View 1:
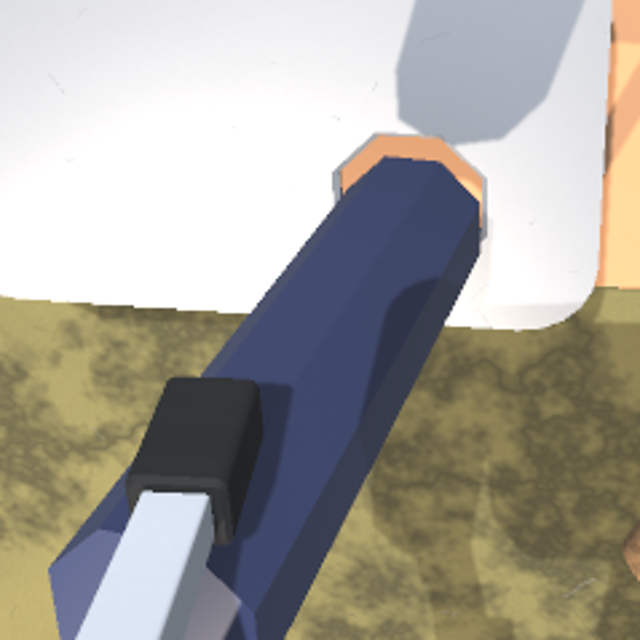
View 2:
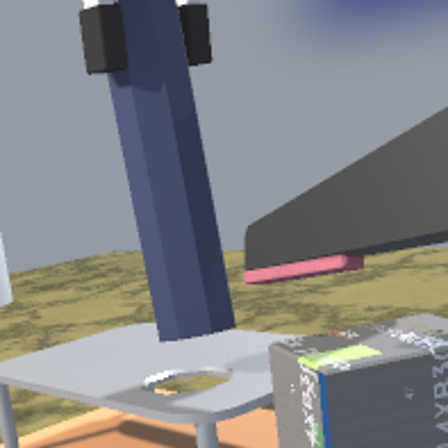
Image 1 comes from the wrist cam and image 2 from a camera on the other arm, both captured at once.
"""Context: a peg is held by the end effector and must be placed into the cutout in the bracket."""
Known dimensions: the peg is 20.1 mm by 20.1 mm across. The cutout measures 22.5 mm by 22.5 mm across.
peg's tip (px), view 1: [413, 221]
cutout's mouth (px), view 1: [409, 204]
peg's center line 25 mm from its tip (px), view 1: [359, 305]
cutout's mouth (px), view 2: [187, 379]
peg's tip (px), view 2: [198, 333]
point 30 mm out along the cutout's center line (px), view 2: [173, 268]
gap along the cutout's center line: 12 mm
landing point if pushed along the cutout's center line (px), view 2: [203, 376]
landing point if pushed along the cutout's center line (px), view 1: [424, 184]

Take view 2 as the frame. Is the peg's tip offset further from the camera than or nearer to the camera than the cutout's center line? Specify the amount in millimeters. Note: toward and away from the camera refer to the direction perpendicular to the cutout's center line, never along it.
1 mm further

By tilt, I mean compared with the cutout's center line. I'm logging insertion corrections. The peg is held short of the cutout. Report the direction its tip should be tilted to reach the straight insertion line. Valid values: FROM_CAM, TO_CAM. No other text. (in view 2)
FROM_CAM

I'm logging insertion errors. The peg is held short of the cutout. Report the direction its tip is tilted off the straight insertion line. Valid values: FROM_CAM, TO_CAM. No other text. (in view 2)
TO_CAM

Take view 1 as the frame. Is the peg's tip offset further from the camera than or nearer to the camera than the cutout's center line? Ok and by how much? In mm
4 mm nearer

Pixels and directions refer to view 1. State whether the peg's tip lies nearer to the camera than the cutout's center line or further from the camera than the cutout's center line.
nearer

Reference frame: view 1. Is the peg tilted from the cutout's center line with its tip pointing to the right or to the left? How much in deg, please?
8° right

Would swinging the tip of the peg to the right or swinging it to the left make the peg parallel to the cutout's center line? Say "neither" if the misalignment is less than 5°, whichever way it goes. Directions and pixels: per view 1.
left

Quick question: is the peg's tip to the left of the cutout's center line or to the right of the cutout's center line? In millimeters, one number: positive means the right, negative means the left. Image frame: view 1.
+1
